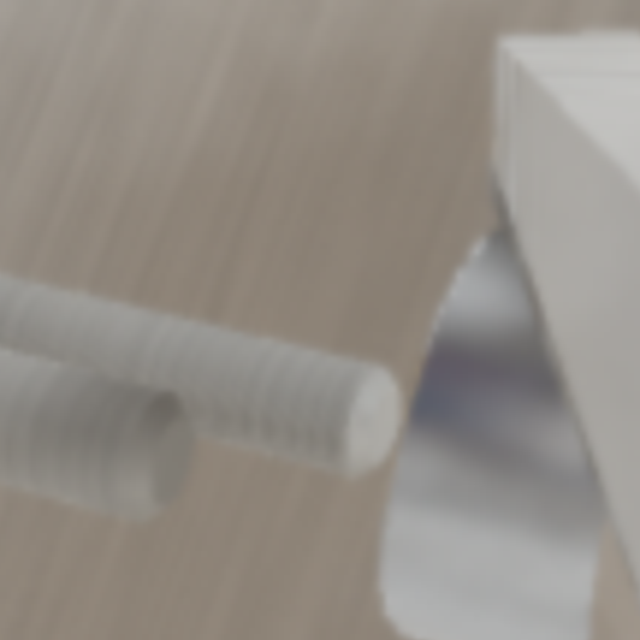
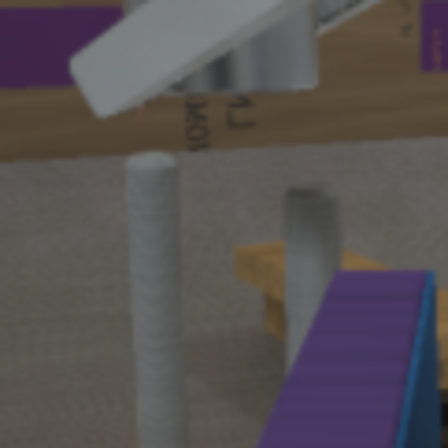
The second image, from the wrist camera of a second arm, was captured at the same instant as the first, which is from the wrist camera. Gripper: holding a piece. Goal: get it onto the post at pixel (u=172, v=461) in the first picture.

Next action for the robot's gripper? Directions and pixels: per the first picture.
Tilt the piece's back end 3° toward the camera, pivoting on its leading end. Move the piece 5 mm down in the image and 9 mm toward the camera. Then push it straight on.
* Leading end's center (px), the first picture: (461, 429)
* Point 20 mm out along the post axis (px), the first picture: (568, 566)
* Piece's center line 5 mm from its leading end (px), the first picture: (558, 454)
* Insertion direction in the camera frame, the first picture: [-0.88, -0.24, 0.41]
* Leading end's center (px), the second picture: (224, 86)
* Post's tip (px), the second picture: (312, 185)
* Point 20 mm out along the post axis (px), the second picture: (308, 3)
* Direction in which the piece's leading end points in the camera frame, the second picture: [0.01, 0.98, 0.20]
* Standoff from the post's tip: 10 mm
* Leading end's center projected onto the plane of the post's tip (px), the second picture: (227, 177)
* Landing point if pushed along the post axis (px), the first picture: (271, 381)
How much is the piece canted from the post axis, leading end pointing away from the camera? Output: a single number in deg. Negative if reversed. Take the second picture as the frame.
-3
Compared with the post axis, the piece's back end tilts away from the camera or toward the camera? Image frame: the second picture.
Away
